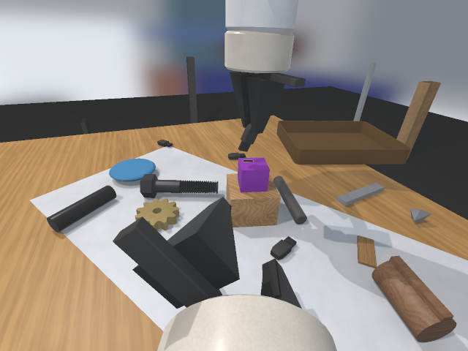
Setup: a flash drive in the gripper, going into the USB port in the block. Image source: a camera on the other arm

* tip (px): [242, 150]
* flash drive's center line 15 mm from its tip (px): [247, 139]
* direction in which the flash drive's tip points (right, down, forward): [-0.39, 0.82, 0.42]
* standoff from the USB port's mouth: 0.018 m
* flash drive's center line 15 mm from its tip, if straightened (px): [243, 138]
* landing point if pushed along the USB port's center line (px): [241, 163]
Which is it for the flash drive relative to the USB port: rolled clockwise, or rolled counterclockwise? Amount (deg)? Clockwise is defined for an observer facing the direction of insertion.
Can't tell exactly from this view: somewhere between 11.0° clockwise and 37.0° counterclockwise. I'd look again from closer, or from another side.
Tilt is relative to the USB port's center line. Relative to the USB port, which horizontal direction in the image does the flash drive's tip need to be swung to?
Right
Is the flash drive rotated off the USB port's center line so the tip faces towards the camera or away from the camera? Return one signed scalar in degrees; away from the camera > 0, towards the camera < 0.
-4.1
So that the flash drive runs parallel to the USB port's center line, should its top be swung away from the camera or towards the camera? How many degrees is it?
4.1° towards
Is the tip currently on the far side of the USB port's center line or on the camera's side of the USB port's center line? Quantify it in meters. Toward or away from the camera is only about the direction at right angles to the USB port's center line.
Hard to tell from this view: probably between 0.017 m to the camera's side and 0.005 m to the camera's side. A closer look or another angle would help.
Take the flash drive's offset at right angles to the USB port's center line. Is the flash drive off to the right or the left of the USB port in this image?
The left
